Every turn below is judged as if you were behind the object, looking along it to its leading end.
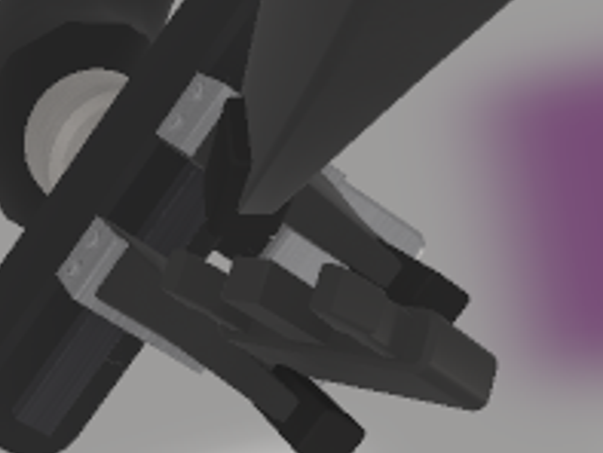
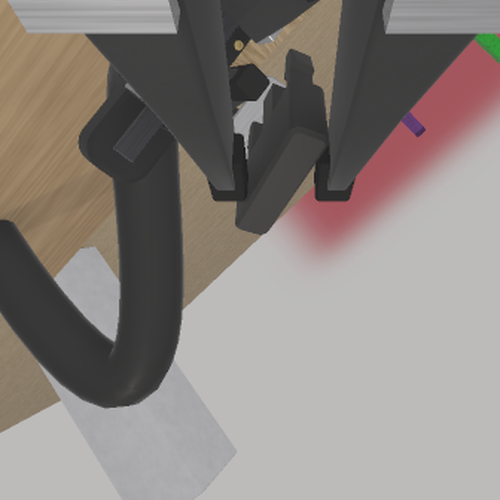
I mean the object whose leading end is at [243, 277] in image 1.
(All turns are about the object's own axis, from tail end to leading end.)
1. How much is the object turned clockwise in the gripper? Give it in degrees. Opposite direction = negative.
24
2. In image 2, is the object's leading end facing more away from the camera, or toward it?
Away
